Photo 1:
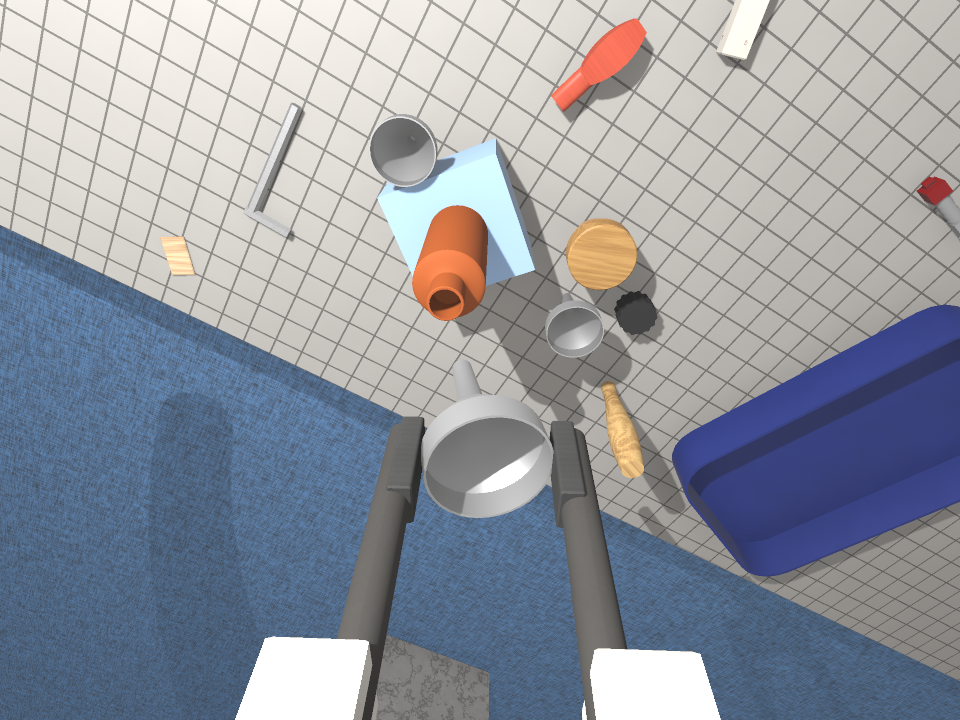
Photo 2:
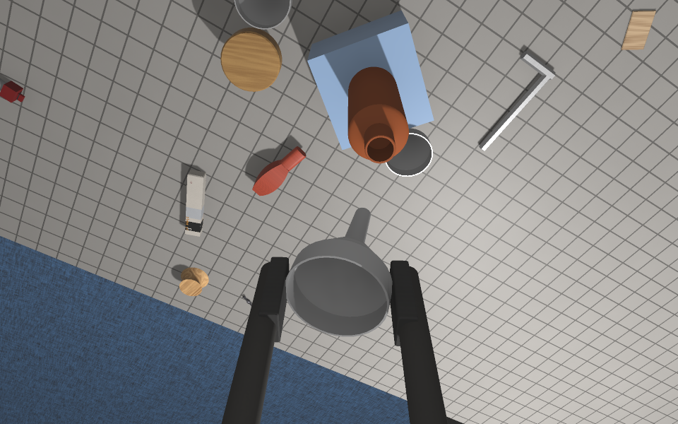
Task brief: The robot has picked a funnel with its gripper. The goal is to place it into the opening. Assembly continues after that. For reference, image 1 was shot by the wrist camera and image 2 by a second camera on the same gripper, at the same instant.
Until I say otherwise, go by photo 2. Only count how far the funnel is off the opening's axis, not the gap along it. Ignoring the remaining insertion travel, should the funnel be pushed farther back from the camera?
No.

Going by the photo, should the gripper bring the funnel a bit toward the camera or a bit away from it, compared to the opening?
A bit toward the camera, 2 mm.

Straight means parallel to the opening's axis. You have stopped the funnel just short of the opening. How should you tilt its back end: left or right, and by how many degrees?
Right, 11°

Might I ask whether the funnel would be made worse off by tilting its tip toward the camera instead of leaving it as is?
No

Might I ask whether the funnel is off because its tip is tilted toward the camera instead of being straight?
No
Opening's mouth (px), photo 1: (445, 304)
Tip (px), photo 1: (461, 368)
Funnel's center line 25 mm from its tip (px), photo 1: (472, 405)
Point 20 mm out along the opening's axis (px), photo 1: (441, 323)
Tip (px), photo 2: (363, 214)
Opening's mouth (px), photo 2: (380, 149)
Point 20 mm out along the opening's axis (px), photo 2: (382, 165)
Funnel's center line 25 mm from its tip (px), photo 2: (352, 245)
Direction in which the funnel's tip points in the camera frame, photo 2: [0.23, -0.53, 0.82]
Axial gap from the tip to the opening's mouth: 63 mm
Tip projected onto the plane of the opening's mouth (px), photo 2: (360, 154)
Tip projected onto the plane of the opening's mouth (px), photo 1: (469, 298)

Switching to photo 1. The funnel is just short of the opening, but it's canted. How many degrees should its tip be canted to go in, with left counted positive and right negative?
-11°

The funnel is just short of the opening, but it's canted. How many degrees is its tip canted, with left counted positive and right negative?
+11°

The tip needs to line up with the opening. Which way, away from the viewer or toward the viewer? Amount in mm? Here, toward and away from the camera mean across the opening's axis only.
5 mm away

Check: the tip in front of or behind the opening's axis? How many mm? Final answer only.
5 mm in front
